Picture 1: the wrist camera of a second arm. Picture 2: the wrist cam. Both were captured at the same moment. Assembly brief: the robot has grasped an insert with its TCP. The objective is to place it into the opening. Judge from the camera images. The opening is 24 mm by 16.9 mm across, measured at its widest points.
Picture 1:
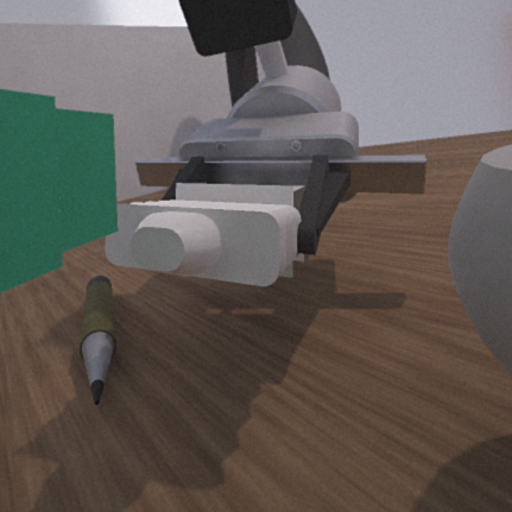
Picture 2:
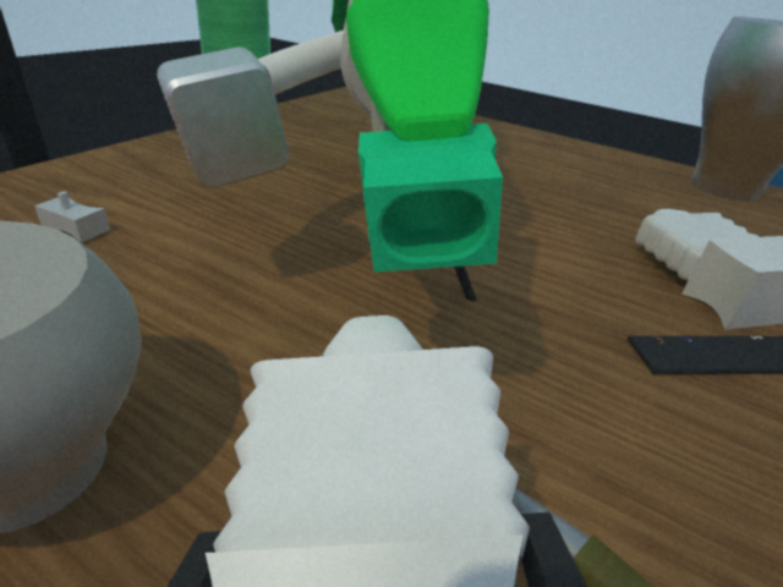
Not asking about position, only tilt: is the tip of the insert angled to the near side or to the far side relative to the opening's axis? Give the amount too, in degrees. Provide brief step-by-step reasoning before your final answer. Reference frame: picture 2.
If it were straight, the insert would be seen about 43° from end-on
It's seen about 50° from end-on
Its rear end leans 50 - 43 = 7° to the far side, so its tip points to the near side
Final answer: 7° to the near side
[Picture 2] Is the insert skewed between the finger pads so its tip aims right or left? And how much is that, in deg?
0°
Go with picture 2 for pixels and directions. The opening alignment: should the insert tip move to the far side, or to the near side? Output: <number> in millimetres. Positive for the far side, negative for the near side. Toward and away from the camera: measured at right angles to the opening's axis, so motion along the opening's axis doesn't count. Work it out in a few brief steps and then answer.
Picture 2: tip at (373, 329), opening at (434, 227)
Picture 1: tip at (156, 248), opening at (57, 172)
Let g be the gap along the axis, d the offset away from picture 2's camera, and s the offset to the right in picture 2
s ≈ -15.3 mm
In picture 2 it looks 20.4 mm out along the axis: 0.52 g + 0.84 d + 0.11 s = 20.4
In picture 1 it looks 18.7 mm out along the axis: 0.72 g - 0.06 d - 0.7 s = 18.7
Solving: g = 12.6 mm, d = 18.5 mm
Final answer: -18.5
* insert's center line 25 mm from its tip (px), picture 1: (201, 235)
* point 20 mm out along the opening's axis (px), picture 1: (116, 165)
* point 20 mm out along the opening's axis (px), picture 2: (443, 281)
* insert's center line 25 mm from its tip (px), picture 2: (373, 429)
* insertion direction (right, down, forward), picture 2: [-0.03, -0.62, 0.79]
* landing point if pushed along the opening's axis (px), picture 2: (373, 294)
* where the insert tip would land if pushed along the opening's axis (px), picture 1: (122, 267)
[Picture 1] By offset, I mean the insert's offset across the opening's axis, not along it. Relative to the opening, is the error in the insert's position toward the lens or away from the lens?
Toward the lens
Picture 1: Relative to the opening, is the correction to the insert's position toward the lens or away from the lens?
Away from the lens
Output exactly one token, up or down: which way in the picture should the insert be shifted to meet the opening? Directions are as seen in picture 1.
up
